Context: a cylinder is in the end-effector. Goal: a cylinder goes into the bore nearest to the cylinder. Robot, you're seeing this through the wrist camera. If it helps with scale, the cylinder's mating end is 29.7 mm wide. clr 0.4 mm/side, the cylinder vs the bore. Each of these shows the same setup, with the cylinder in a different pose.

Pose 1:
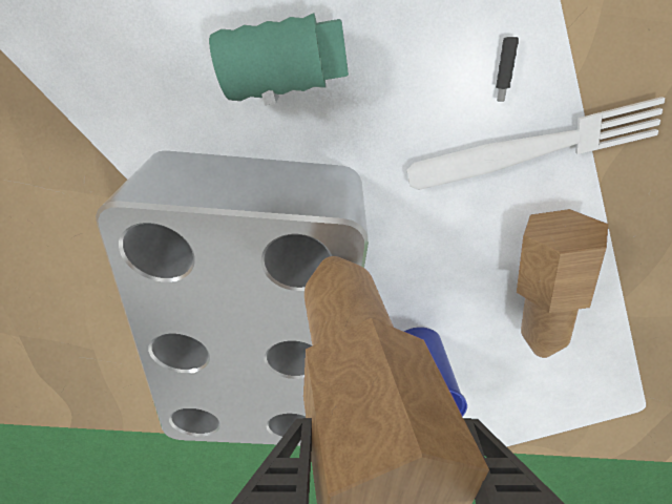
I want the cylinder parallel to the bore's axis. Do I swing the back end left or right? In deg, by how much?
10.2 degrees left
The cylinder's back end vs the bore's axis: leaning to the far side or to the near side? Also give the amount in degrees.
4.1 degrees to the near side
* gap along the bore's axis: 1 mm

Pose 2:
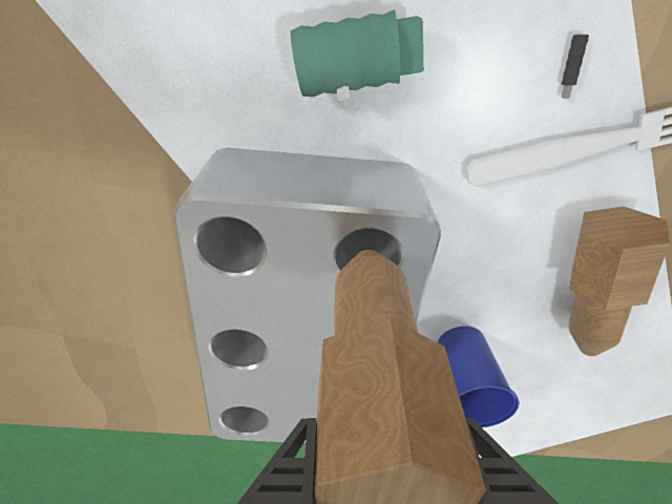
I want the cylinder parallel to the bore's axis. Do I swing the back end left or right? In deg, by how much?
0.0 degrees
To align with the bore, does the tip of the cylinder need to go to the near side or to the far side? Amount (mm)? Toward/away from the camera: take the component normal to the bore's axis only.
0 mm
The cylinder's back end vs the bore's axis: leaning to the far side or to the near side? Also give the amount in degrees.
0.1 degrees to the near side
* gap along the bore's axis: 2 mm

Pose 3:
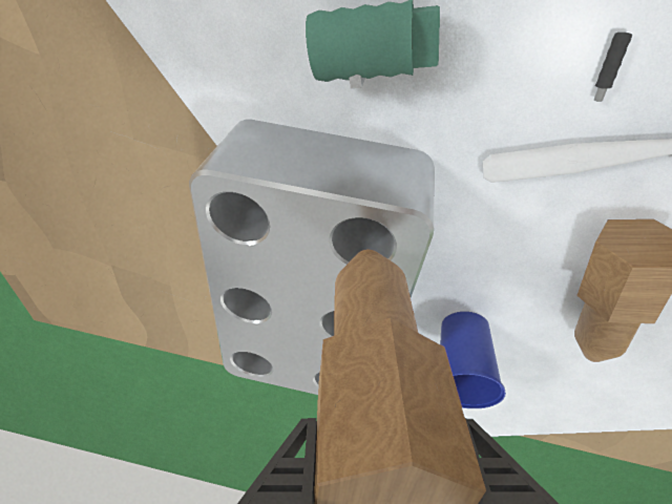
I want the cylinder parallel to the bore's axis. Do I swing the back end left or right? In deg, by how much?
9.7 degrees left
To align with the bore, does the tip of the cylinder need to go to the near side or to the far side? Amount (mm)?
3 mm to the far side
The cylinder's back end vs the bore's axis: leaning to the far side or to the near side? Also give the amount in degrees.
8.7 degrees to the near side
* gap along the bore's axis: 13 mm

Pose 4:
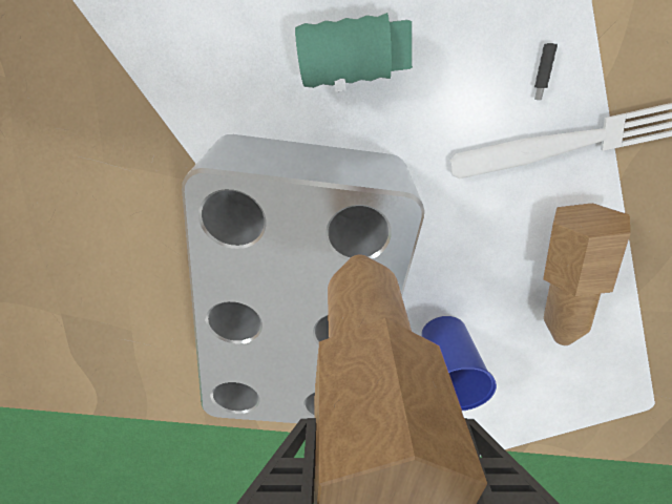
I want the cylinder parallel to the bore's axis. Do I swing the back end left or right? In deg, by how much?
2.3 degrees left
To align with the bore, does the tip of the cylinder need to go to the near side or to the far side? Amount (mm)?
3 mm to the near side
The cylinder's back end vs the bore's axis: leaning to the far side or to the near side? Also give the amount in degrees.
0.7 degrees to the far side
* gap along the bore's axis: 23 mm

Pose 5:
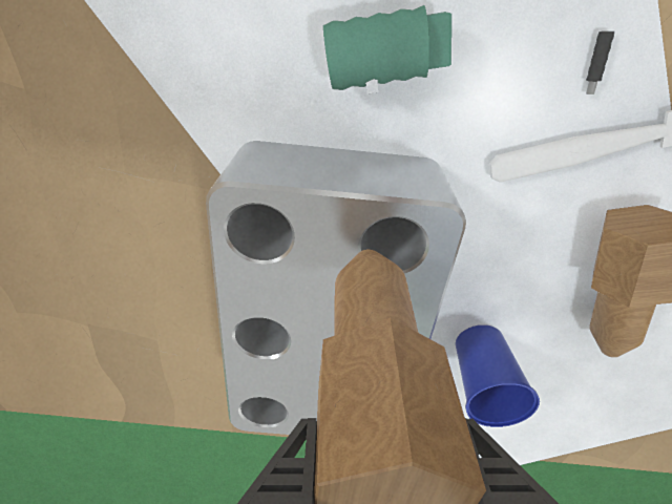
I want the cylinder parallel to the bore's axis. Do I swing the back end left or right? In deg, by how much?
1.6 degrees left
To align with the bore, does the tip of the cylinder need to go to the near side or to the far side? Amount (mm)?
0 mm
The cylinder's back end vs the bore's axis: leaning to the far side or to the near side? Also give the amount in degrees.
1.6 degrees to the far side
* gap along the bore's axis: 8 mm

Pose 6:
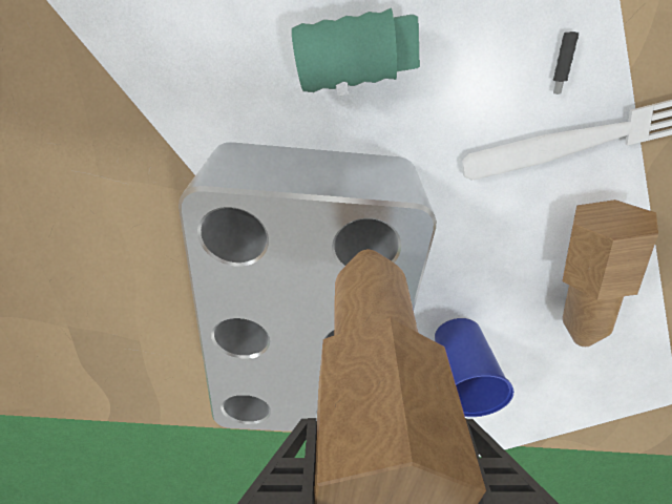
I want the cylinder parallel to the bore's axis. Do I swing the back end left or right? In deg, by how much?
0.0 degrees
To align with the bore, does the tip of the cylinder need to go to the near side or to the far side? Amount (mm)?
0 mm
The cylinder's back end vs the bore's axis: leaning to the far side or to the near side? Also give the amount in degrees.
0.0 degrees
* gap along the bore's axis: 10 mm

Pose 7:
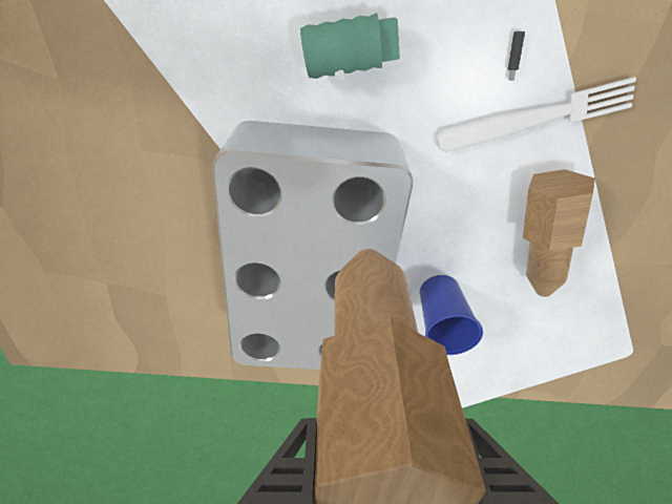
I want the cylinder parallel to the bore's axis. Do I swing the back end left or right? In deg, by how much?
0.0 degrees
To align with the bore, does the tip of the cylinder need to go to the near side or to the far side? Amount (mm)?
6 mm to the far side
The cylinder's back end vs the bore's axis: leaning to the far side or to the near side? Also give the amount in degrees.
0.0 degrees
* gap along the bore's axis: 67 mm

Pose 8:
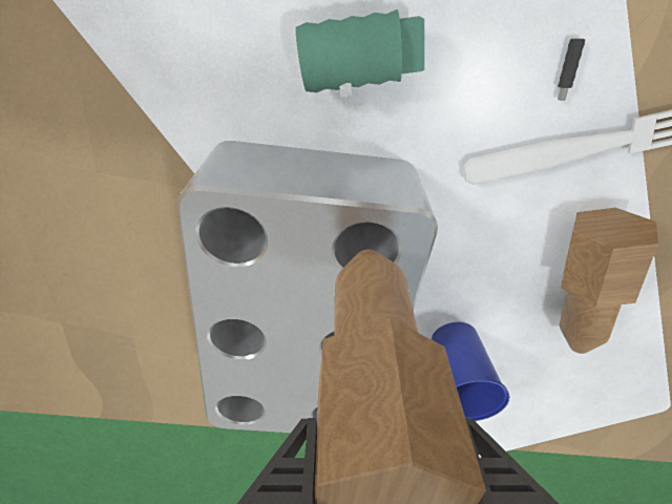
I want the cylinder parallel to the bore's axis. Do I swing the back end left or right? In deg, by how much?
0.3 degrees left
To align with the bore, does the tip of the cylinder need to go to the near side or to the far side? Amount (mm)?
0 mm
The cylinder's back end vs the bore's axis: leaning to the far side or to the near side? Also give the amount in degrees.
0.3 degrees to the near side
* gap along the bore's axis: 8 mm
